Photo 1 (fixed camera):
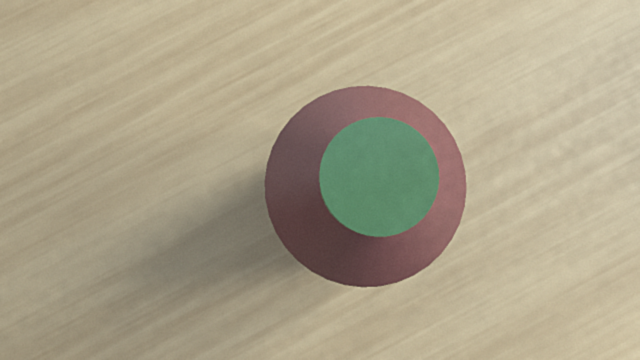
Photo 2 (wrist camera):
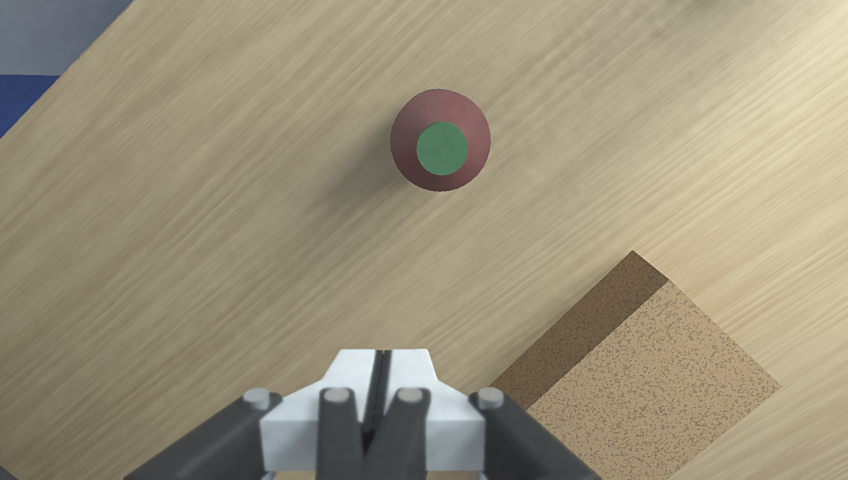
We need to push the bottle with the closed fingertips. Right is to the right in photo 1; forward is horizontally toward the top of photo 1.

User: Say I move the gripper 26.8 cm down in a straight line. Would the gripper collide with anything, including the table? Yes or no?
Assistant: Yes
